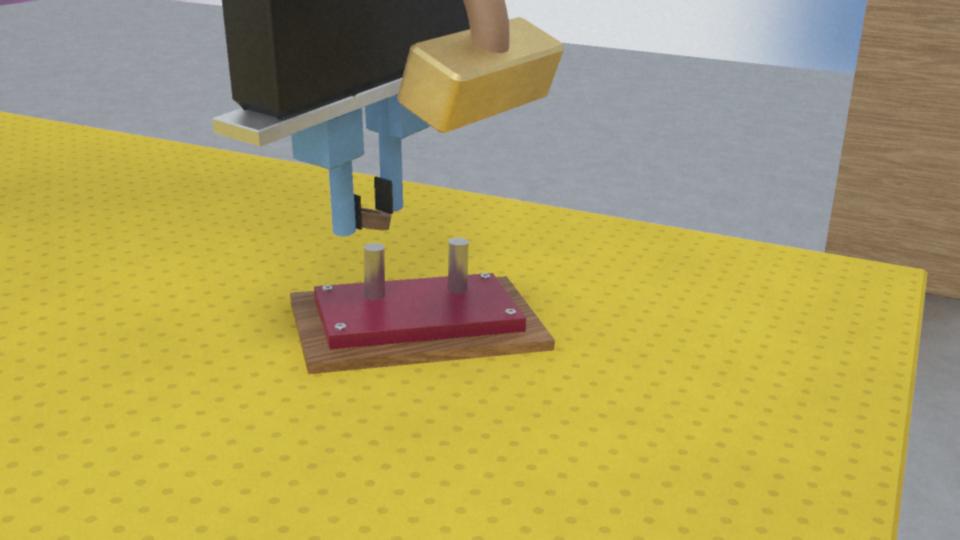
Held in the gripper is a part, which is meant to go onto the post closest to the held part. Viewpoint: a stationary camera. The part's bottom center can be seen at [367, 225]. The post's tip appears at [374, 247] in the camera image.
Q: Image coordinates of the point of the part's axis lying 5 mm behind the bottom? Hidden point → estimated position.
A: [369, 214]
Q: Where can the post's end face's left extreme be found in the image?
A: [363, 247]
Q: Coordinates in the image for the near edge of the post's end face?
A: [374, 250]
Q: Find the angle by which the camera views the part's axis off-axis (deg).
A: 82
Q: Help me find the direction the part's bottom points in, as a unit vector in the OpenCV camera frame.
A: [-0.20, 0.97, 0.15]
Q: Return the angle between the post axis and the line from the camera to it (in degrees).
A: 69
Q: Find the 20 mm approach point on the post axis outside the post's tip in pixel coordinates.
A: [374, 204]
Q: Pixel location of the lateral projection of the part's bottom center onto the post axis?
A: [374, 216]
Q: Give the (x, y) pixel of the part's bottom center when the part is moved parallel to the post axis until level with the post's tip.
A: [367, 256]
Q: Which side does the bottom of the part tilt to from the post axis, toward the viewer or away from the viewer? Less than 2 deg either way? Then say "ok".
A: toward
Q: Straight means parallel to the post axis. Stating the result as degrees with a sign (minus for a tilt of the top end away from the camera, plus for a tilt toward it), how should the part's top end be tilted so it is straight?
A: +12°
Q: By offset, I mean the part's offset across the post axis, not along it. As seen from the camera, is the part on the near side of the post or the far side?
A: near
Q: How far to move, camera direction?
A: 11.7 mm away from the camera.
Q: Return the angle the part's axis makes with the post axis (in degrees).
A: 16
